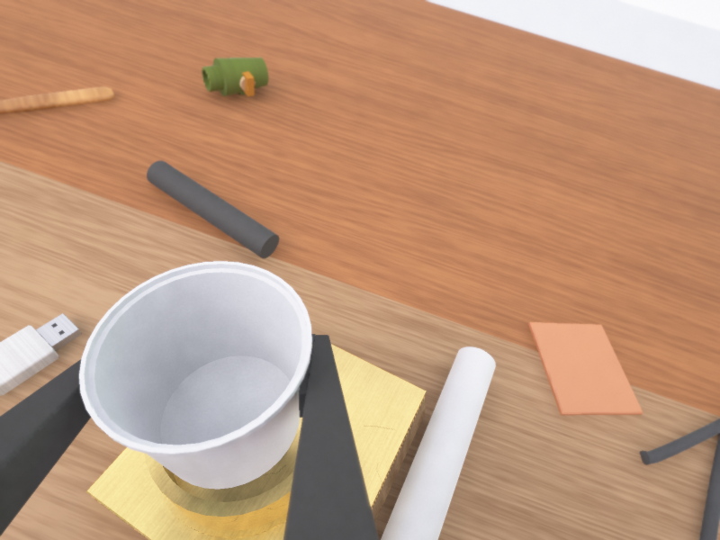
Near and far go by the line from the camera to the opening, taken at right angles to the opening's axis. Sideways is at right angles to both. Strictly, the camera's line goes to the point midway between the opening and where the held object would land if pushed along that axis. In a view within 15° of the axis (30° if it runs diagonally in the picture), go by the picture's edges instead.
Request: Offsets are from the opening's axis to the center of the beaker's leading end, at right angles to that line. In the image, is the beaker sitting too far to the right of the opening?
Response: No
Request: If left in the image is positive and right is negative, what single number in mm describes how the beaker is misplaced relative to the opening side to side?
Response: +3 mm
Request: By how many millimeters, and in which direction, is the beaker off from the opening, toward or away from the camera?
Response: 4 mm toward the camera
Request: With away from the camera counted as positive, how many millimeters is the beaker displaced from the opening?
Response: -4 mm
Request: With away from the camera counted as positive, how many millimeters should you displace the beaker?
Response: 4 mm
